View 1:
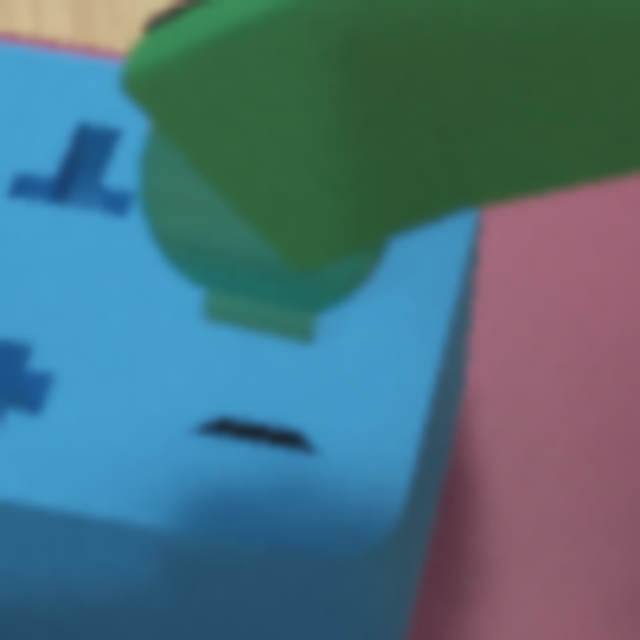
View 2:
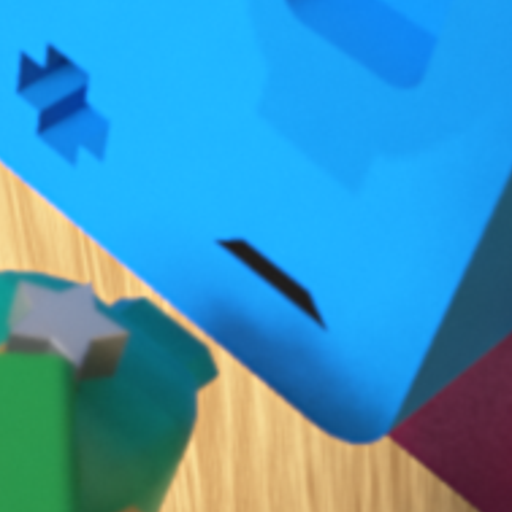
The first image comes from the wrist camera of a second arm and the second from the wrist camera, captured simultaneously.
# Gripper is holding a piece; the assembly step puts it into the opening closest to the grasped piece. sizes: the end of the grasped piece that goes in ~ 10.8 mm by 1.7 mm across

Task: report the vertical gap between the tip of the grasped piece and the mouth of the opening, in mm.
12.2 mm
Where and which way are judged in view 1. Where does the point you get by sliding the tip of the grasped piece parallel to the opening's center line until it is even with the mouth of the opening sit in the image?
(258, 416)
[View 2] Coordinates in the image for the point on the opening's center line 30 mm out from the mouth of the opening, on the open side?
(14, 460)
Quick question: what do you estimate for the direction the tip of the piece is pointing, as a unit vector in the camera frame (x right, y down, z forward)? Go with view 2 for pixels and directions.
[0.70, -0.45, 0.56]
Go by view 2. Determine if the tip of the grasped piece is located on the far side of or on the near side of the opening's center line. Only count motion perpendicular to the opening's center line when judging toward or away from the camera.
Near side
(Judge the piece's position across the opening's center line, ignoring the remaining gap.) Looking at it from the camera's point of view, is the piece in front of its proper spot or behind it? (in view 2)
front
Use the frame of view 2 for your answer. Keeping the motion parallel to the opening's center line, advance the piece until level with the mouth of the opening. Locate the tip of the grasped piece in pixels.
(274, 257)
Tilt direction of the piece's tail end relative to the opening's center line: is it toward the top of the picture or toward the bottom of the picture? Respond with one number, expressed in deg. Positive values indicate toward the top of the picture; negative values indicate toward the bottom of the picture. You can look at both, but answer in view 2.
+1
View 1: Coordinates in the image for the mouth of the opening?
(257, 433)
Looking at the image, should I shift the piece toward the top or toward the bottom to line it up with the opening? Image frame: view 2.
Shift it toward the bottom of the image.
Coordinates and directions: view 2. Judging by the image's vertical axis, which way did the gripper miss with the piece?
Up
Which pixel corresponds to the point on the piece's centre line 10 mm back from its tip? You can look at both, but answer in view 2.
(94, 382)
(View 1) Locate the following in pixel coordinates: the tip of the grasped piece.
(259, 329)
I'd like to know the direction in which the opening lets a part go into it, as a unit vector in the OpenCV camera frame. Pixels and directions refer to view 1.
[-0.06, 0.72, 0.69]
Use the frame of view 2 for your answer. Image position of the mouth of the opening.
(272, 275)
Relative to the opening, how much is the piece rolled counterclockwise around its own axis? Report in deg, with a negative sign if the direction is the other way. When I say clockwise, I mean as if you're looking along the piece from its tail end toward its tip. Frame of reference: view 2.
-1
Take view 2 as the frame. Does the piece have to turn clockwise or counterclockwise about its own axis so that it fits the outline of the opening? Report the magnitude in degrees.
Counterclockwise, 1 deg
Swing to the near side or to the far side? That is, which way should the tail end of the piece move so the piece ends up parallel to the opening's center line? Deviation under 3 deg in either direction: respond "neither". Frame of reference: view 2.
Far side
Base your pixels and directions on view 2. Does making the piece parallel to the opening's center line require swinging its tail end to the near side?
No
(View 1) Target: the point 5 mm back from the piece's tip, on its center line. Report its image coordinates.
(264, 286)
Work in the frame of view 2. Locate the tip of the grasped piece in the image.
(174, 327)
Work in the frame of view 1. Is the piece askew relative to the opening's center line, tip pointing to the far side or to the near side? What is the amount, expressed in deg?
Near side, 7 deg
